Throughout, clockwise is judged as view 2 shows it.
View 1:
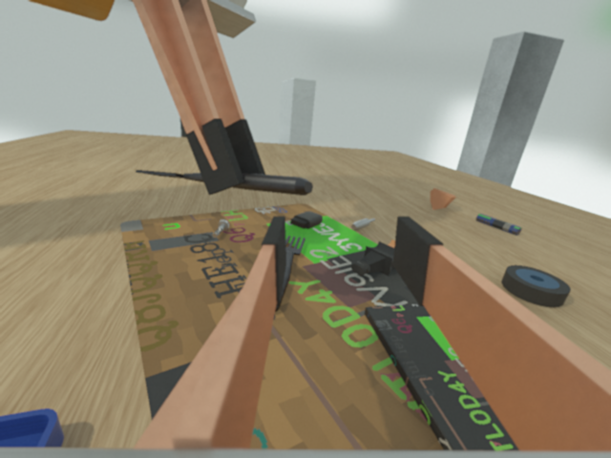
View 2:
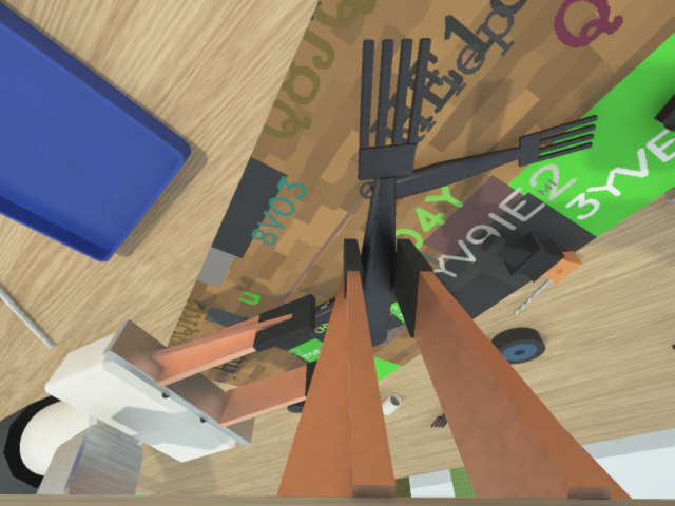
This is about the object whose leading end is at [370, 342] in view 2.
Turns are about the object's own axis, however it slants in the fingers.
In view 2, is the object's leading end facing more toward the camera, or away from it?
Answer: away
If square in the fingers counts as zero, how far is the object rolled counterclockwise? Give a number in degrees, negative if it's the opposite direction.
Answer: +16
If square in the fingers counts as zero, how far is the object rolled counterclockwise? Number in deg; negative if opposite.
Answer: +16
